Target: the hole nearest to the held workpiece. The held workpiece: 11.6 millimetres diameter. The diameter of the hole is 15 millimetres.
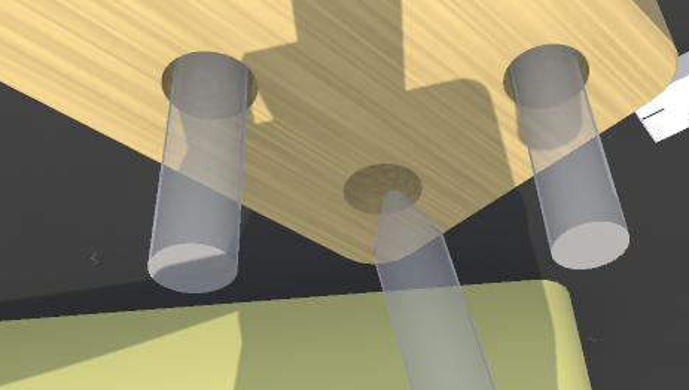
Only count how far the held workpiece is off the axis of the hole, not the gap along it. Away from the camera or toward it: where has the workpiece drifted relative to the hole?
Toward it
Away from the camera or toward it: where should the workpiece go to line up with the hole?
Away from it
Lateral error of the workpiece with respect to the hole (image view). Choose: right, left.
Right
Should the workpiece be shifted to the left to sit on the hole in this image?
Yes
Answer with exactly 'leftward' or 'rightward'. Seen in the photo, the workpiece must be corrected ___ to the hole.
leftward
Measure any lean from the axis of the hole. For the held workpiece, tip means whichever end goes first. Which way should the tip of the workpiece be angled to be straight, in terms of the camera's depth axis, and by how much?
Away from the camera, 5°
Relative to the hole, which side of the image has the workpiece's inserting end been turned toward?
Left
